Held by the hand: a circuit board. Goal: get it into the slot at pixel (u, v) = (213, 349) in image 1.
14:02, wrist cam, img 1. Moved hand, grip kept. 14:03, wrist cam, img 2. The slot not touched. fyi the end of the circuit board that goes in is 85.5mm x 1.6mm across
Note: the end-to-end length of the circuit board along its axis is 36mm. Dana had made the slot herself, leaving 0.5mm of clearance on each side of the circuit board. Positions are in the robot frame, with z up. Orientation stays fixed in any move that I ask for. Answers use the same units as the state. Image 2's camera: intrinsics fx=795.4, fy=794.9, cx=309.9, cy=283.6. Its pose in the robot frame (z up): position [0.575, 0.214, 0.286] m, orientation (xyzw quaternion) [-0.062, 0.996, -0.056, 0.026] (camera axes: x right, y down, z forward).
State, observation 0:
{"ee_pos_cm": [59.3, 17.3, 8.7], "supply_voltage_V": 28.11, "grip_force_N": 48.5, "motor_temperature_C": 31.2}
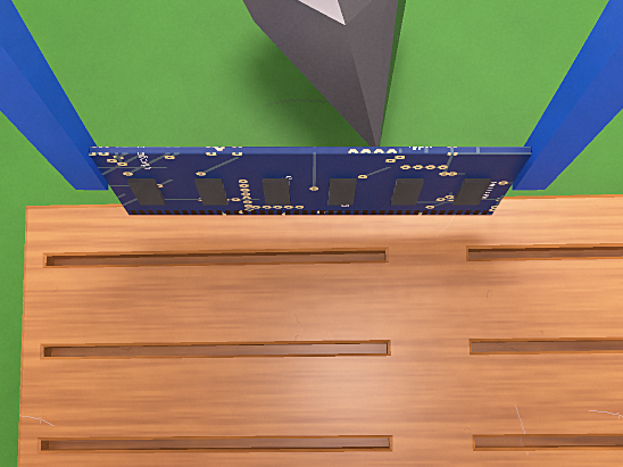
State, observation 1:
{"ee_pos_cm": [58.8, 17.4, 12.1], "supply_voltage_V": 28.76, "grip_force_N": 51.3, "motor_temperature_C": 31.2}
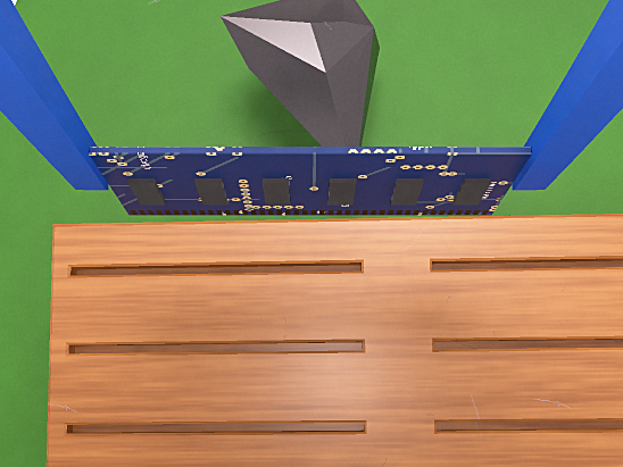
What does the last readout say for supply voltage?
28.76 V
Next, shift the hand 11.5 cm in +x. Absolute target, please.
[70.3, 17.4, 12.1]
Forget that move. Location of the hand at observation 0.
[59.3, 17.3, 8.7]
